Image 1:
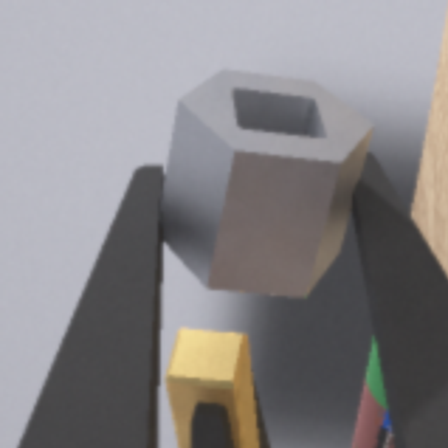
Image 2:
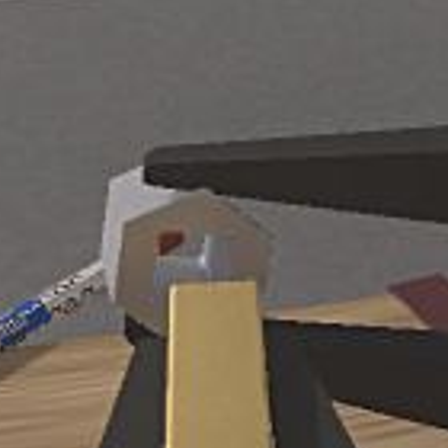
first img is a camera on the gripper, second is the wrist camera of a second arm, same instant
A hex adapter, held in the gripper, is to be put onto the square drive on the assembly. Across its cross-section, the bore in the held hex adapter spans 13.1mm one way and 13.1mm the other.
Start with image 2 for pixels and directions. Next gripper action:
Swing the hex adapter's back end 9.6 degrees right and 12.9 degrees to the near side, pivoting on its leading end. Twist it 13.3 degrees clockwise, as seen from its back end. Move the hex adapter 3.6 mm right and 8.3 mm to the near side. Then guide it straight on.
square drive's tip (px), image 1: (206, 354)
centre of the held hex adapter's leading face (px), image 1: (248, 245)
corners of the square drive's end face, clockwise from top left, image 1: (182, 328), (242, 334), (232, 381), (169, 375)
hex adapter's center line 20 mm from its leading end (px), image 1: (272, 136)
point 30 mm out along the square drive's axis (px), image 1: (189, 227)
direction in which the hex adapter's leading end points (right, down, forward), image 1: [-0.20, 0.93, 0.32]
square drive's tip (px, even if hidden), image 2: (216, 313)
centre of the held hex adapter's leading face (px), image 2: (193, 270)
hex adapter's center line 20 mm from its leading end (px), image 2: (175, 230)
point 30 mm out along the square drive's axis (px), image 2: (214, 207)
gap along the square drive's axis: 23.2 mm
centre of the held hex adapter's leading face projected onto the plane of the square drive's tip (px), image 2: (192, 358)
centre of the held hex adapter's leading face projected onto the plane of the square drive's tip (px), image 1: (256, 340)
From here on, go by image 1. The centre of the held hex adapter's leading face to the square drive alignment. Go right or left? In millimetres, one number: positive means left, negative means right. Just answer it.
8.9
